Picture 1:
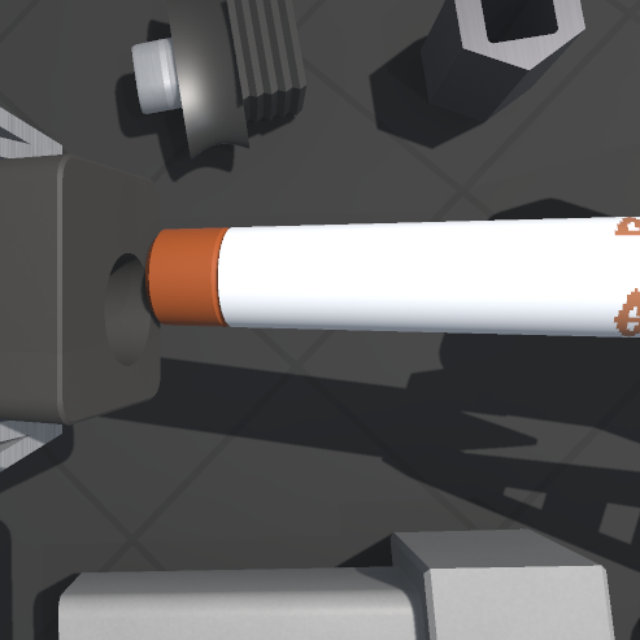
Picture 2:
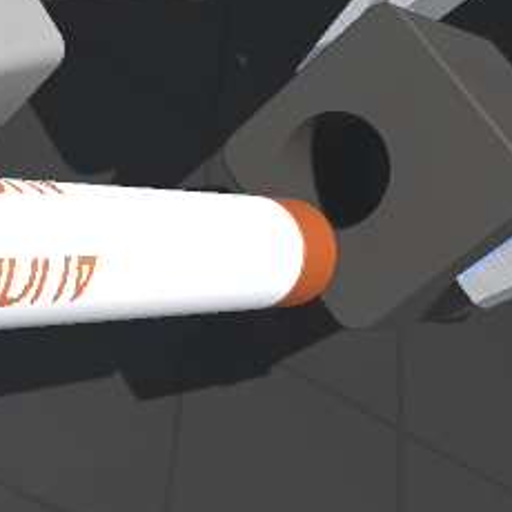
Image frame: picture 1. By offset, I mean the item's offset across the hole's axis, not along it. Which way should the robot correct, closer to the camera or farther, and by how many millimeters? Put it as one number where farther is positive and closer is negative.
-11.7 mm

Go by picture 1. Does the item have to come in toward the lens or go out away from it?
in

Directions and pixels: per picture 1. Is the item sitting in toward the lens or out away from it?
out

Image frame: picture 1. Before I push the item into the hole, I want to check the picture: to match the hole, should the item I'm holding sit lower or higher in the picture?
lower

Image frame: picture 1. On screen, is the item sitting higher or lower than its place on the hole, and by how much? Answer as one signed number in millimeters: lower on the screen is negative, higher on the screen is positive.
+4.7 mm

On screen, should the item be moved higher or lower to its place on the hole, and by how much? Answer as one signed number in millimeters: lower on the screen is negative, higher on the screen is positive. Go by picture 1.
-4.7 mm
